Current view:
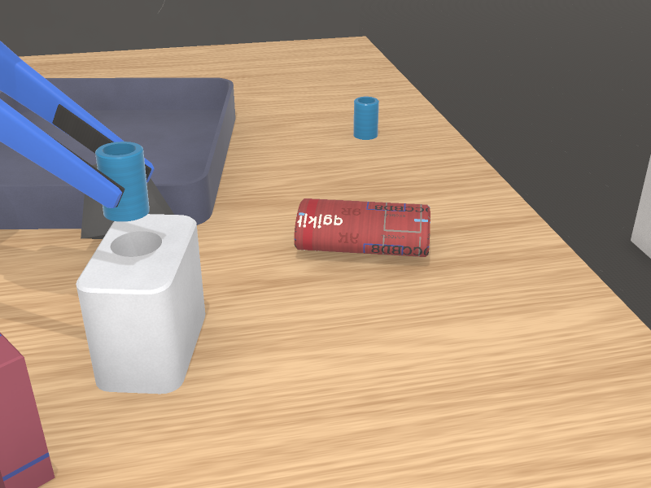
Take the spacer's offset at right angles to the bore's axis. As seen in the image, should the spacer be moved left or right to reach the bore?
Right
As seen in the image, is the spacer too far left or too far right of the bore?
Too far left
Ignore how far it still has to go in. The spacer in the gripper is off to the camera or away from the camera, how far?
To the camera, 7.0 mm.
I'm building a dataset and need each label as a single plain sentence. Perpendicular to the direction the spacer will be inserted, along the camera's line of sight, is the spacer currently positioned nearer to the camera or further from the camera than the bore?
It is positioned nearer to the camera.
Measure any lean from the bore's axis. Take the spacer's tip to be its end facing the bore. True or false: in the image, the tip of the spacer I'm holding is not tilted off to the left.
False
